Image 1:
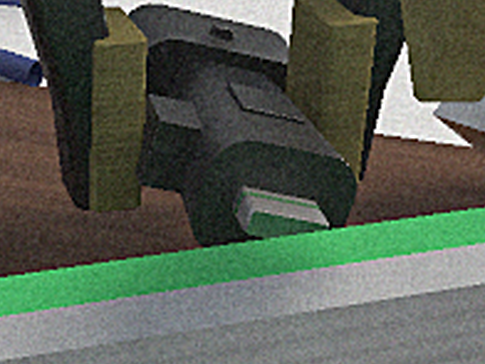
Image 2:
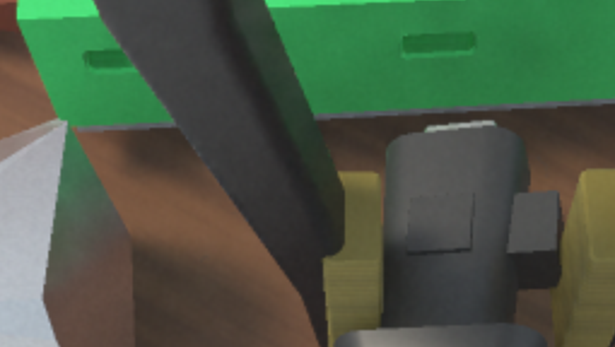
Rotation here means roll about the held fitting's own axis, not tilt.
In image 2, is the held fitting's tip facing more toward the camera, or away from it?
Away
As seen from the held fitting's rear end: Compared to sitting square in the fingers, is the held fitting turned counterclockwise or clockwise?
Counterclockwise
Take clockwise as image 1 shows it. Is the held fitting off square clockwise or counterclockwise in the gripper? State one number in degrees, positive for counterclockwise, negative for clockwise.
-15.6
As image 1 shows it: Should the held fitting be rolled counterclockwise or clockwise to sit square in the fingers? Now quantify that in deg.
Counterclockwise, 15.6°
